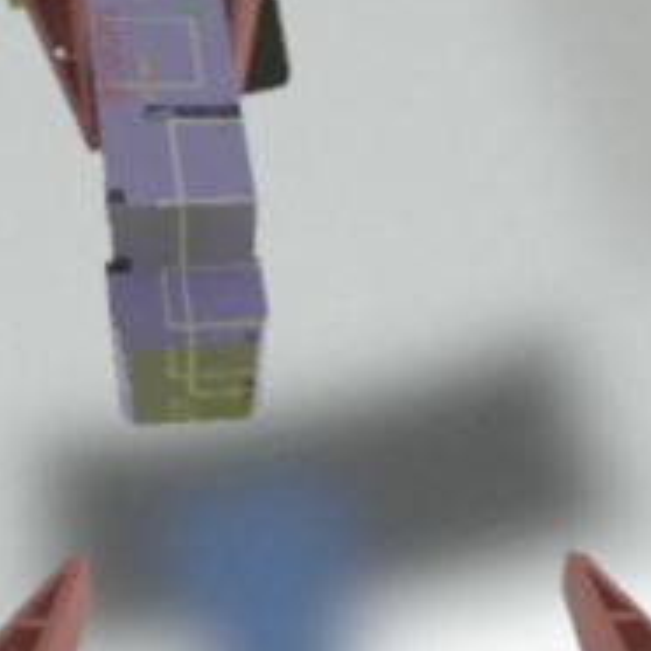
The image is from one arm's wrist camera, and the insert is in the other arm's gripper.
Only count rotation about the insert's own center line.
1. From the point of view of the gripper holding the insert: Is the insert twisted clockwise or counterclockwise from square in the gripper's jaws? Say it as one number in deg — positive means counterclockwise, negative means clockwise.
12

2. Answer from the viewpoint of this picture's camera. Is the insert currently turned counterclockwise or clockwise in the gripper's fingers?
Clockwise

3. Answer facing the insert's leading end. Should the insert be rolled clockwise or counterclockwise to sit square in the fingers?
Counterclockwise
